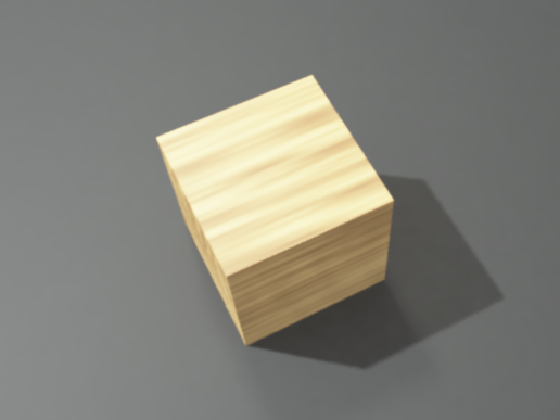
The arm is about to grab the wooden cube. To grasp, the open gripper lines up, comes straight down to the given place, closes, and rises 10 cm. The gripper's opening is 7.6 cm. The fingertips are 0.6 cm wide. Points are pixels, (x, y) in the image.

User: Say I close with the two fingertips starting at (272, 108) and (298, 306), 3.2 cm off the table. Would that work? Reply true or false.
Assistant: true
